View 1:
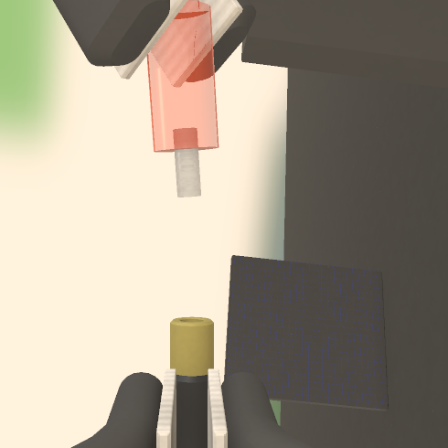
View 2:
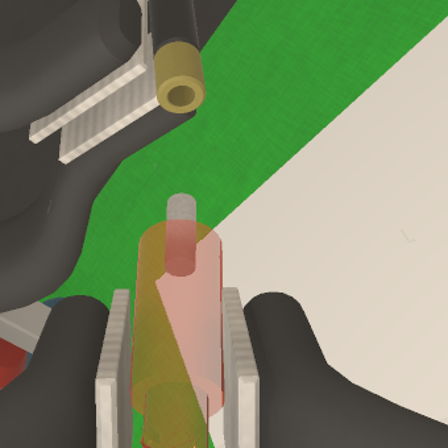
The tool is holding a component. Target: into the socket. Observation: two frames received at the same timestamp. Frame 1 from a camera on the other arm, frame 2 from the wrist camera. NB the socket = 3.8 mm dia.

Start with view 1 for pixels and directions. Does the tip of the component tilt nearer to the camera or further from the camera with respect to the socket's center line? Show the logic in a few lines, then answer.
Tip at (189, 196)
20 mm back along its center line: (180, 58)
If it were straight, that would be at (189, 60)
The difference has a component of 2.4 px nearer to the camera
At about 1.81 px/mm, that's 2.4 / 1.81 = 1.3 mm
Its rear end leans asin(1.3 / 20) = 4° that way, so its tip points further from the camera
=> further

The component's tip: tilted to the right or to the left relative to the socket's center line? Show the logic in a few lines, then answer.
Tip at (189, 196)
20 mm back along its center line: (180, 58)
If it were straight, that would be at (189, 60)
The difference has a component of 8.9 px to the left
At about 6.84 px/mm, that's 8.9 / 6.84 = 1.3 mm
Its rear end leans asin(1.3 / 20) = 4° that way, so its tip points to the right
=> right

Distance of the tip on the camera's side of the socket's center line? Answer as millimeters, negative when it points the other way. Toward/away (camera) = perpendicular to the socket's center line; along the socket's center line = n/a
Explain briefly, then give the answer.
View 1: tip at (189, 196), socket at (191, 319)
View 2: tip at (181, 202), socket at (181, 96)
Let g be the gap along the axis, d the offset away from view 1's camera, and s the offset to the right in view 1
s ≈ -0.4 mm
In view 1 it looks 18.4 mm out along the axis: 0.99 g + 0.16 d = 18.4
In view 2 it looks -1.4 mm across the axis (right is positive): 0.81 d + 0.58 s = -1.4
Solving: g = 18.8 mm, d = -1.4 mm
=> 1.4

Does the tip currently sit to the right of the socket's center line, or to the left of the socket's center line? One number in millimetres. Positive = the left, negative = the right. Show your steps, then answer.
Tip at (189, 196), socket at (191, 319)
Gap along the axis ≈ 18.8 mm
Pushed straight in, it lands at (189, 321)
Its miss has a component of 2.6 px to the left
Scale that way ≈ 6.55 px/mm
Offset = 2.6 / 6.55 = 0.4 mm
=> 0.4

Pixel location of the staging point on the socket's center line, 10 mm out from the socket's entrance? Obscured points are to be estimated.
(191, 255)

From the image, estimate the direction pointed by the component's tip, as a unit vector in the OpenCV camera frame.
[0.06, 0.99, 0.13]

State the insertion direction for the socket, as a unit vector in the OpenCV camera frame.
[0.00, 1.00, 0.07]

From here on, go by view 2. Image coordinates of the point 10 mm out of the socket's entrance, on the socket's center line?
(187, 147)

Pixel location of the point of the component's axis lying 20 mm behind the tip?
(178, 342)

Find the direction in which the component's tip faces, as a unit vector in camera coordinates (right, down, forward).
[0.02, -0.69, 0.72]

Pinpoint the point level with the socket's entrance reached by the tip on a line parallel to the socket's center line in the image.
(171, 100)

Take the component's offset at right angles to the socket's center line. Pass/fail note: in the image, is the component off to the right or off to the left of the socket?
Off to the left

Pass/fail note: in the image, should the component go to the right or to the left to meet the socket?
To the right
